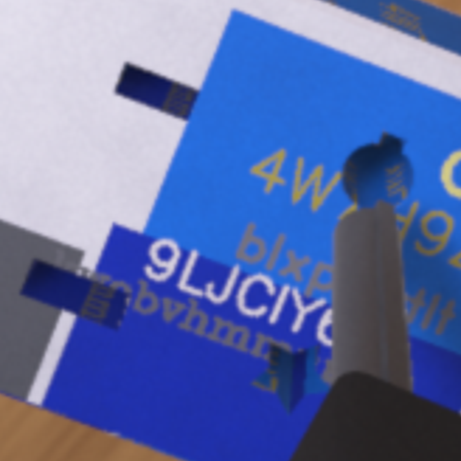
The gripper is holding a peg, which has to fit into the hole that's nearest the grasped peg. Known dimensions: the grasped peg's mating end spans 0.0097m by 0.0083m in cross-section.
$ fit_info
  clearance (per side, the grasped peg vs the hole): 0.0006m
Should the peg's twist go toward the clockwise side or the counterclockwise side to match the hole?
counterclockwise
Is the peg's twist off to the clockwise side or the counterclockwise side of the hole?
clockwise
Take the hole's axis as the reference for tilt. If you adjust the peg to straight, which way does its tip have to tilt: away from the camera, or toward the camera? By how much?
Away from the camera, 6 degrees
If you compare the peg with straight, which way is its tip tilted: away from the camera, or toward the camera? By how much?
Toward the camera, 6 degrees
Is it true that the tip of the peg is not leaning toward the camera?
No
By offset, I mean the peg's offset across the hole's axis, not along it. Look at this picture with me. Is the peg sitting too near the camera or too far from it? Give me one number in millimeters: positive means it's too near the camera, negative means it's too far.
-3 mm
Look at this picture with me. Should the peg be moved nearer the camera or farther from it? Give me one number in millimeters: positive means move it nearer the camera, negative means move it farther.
+3 mm
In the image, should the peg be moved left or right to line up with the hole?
Right
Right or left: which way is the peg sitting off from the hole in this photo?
left
